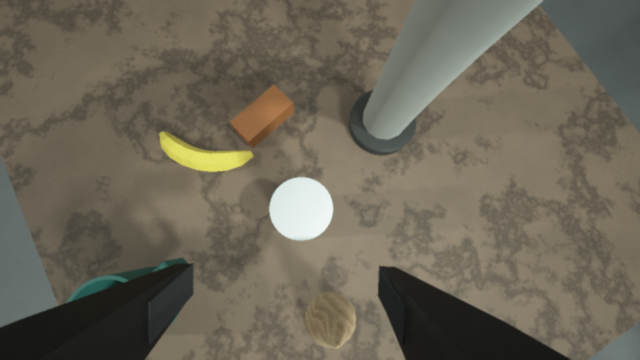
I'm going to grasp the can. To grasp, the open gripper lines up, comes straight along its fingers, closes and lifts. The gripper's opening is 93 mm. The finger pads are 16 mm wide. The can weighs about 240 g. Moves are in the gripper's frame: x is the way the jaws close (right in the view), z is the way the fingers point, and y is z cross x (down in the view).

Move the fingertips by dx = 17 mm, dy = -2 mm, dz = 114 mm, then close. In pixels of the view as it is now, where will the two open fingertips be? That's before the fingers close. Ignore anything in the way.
(263, 223) and (366, 225)

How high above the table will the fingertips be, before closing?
112 mm

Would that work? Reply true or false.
true
